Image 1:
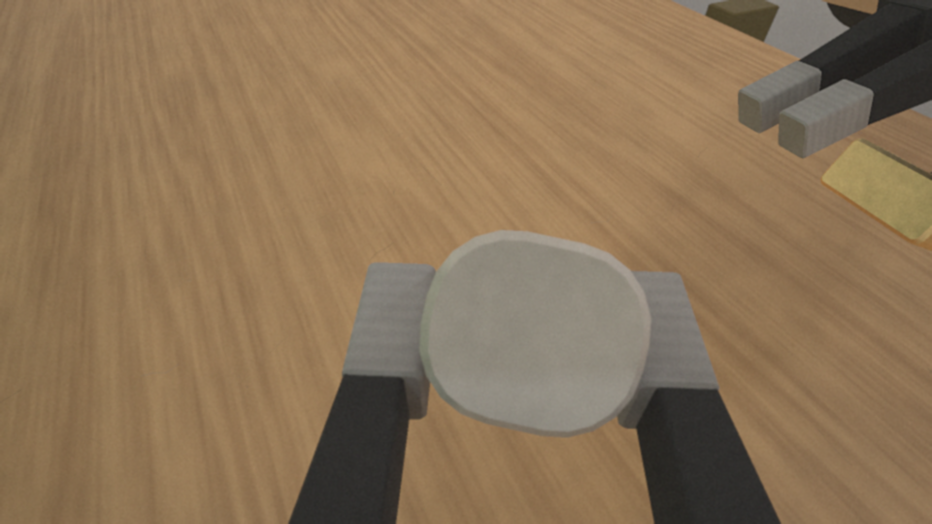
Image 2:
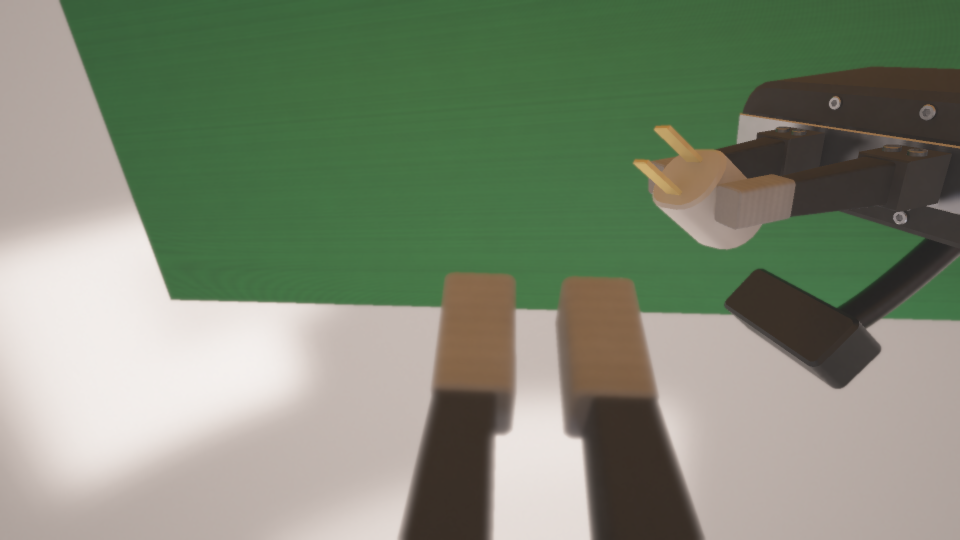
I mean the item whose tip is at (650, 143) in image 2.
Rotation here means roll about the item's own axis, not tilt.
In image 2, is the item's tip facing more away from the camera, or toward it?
Toward
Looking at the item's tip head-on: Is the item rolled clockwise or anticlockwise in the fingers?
Anticlockwise
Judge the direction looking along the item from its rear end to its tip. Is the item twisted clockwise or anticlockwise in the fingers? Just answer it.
Clockwise
